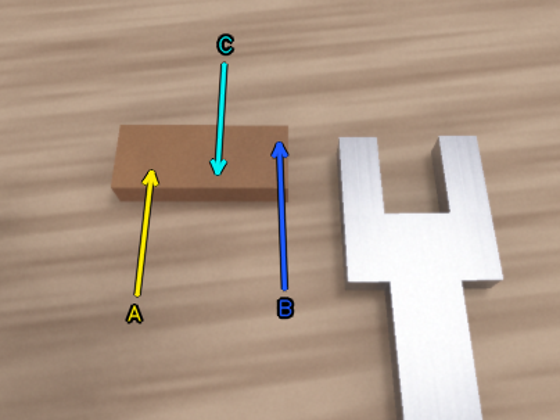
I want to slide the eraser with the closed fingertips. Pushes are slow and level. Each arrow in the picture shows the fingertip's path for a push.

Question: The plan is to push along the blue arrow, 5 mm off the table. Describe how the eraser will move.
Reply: It slides, and turns counterclockwise by about 35° (seen from above).

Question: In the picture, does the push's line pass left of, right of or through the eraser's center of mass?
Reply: Right of it

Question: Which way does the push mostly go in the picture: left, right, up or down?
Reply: up
